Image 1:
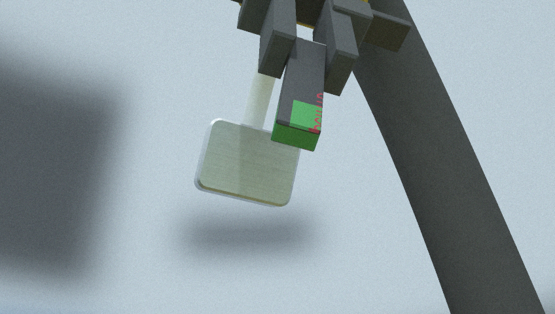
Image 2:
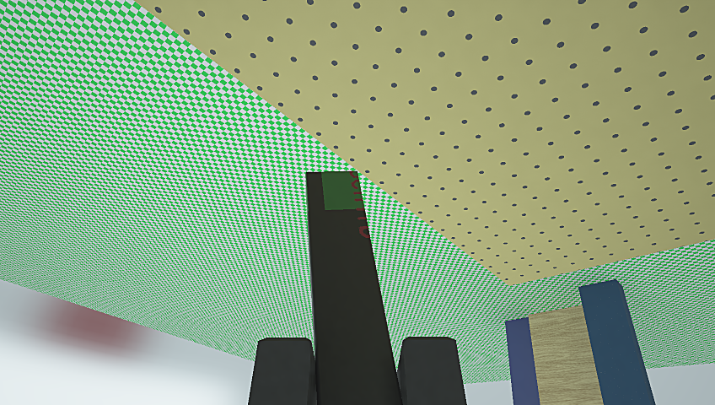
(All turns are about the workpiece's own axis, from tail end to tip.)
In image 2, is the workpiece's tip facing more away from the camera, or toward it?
Away

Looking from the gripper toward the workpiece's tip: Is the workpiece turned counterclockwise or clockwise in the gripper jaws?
Clockwise

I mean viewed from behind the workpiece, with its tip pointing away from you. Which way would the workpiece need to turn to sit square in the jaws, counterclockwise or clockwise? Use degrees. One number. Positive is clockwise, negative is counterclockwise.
-4
